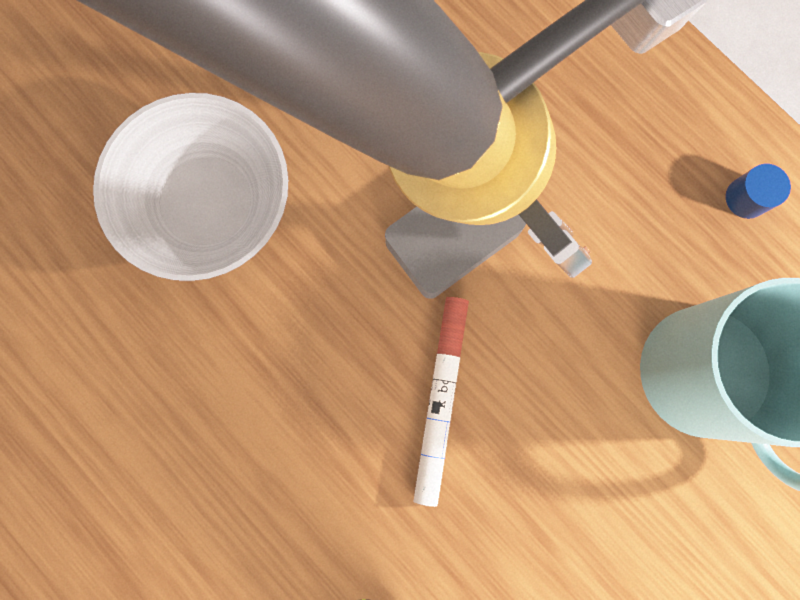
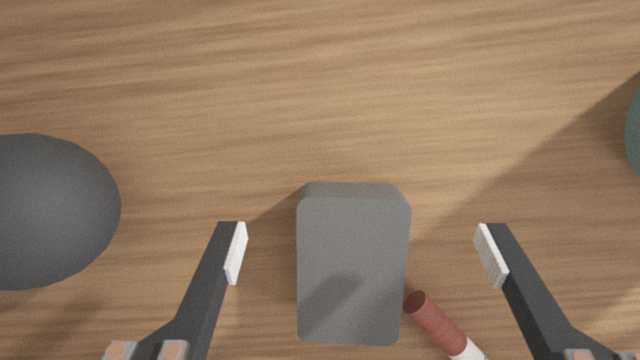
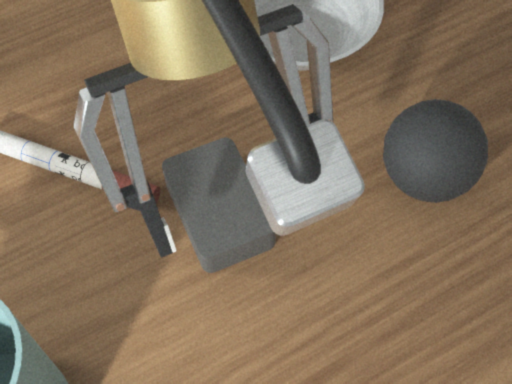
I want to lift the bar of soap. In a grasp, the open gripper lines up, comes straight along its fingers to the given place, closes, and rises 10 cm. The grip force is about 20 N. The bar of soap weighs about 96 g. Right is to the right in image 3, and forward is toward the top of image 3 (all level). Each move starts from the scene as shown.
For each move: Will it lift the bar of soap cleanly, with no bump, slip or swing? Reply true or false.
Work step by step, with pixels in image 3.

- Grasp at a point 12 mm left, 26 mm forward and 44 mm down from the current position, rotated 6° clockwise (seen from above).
Open fingertips: (164, 236) and (283, 199)
Their height above the table: 14 mm
Way in: clear.
The fingers overlap it by 14 mm from their tips.
Width at the pads: 56 mm
Once gripped, the pads press on it about 5° from head-on.
Weight: about 96 g
Center of mass: (218, 203)
The pads can hold that.
Answer: true

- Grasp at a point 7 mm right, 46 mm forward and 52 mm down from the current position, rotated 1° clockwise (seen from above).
Open fingertips: (195, 220) and (306, 177)
Their height above the table: 6 mm
Way in: a finger hits the bar of soap at (183, 196).
Answer: false

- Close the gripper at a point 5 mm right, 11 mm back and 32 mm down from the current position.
Open fingertips: (186, 283) and (306, 231)
Their height above the table: 26 mm
Way in: clear.
Between the pads: nothing. They close 5 mm to the side of it.
Answer: false
